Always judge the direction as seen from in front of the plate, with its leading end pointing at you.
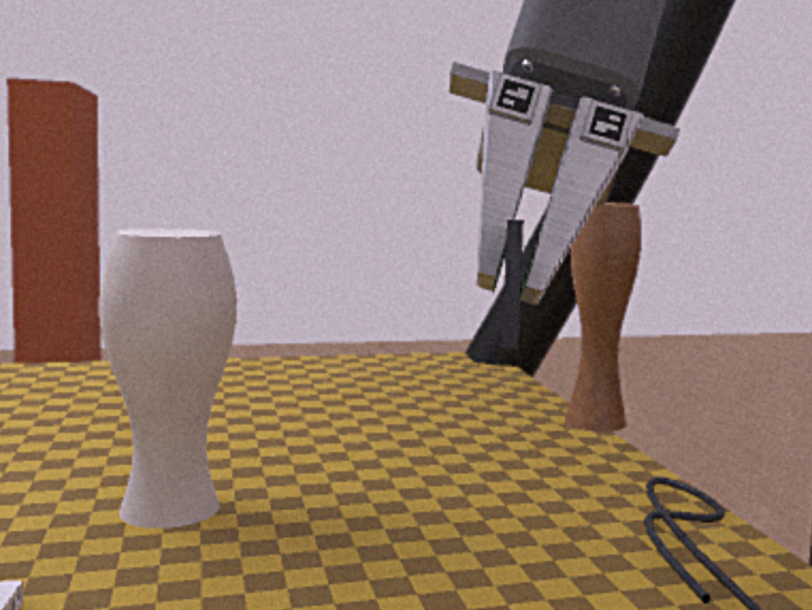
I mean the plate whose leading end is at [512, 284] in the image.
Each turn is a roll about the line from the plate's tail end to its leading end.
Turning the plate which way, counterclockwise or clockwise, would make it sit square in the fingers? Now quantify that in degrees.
Clockwise, 14.0 degrees
